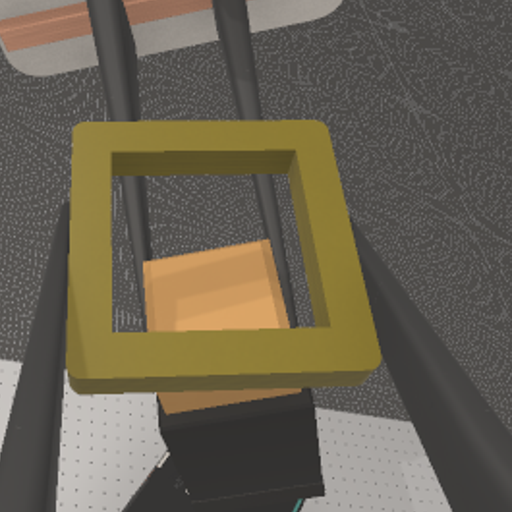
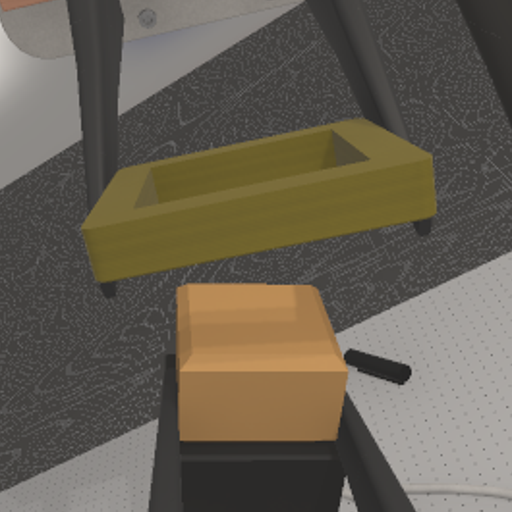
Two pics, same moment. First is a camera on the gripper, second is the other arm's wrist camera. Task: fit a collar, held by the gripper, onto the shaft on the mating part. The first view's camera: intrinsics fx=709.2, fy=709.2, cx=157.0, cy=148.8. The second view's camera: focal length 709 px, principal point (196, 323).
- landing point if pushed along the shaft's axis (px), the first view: (222, 311)
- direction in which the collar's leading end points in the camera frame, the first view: [-0.05, 0.58, 0.81]
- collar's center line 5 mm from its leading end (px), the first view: (211, 240)
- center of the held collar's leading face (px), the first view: (207, 254)
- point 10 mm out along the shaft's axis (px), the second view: (260, 263)
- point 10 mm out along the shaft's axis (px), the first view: (203, 268)
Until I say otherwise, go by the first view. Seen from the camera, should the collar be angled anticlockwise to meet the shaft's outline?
Yes
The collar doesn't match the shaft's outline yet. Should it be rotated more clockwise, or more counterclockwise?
It should be rotated more counterclockwise.
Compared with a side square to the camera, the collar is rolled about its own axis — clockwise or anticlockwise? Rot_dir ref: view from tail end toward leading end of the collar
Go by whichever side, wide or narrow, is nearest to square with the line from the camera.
anticlockwise
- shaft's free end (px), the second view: (256, 316)
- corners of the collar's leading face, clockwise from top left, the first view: (74, 146), (316, 144), (369, 386), (68, 396)
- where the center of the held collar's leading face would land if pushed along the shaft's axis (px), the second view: (245, 307)
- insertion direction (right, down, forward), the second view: [-0.03, 0.85, 0.53]
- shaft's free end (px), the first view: (212, 299)
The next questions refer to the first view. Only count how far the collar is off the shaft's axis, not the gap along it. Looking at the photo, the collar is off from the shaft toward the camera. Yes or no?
Yes
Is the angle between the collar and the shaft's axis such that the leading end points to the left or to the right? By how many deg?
left, 12°
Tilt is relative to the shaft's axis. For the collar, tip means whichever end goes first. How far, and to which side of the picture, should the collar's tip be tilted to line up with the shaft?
12° to the right
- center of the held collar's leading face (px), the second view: (253, 211)
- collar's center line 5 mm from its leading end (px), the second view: (247, 180)
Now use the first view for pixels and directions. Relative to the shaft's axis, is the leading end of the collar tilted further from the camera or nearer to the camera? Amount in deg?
further, 12°
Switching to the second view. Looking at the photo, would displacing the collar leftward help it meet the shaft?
No
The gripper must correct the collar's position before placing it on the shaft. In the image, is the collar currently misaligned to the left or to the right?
To the left
